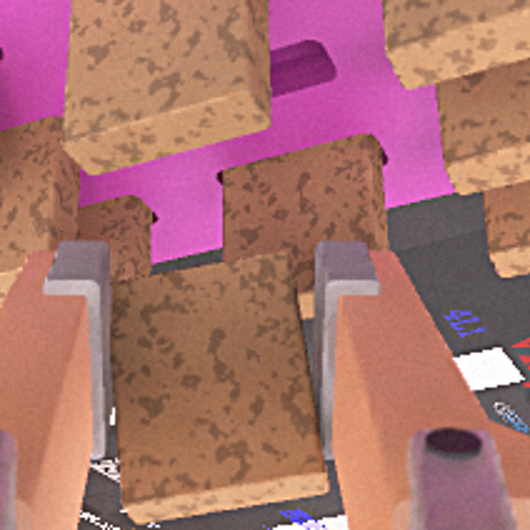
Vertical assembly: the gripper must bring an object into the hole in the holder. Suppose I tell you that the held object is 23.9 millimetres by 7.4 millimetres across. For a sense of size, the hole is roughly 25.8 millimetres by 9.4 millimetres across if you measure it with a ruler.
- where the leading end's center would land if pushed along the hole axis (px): [201, 94]
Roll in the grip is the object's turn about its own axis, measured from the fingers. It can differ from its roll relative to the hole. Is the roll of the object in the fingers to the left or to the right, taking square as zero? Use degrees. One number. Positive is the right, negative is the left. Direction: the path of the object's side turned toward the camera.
-10
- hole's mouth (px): [242, 83]
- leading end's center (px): [200, 279]
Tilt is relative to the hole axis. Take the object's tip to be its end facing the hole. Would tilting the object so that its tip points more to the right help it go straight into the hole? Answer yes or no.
yes
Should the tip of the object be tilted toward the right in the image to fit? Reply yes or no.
yes
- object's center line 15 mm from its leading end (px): [213, 385]
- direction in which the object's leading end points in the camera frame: [-0.11, -0.88, 0.46]
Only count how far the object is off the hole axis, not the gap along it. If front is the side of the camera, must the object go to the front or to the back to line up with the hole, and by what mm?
To the front, 2.3 mm.
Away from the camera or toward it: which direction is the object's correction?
Toward the camera.
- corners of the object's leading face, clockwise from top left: [102, 282], [288, 248], [295, 276], [117, 309]
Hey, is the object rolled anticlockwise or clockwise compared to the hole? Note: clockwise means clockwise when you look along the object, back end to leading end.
clockwise
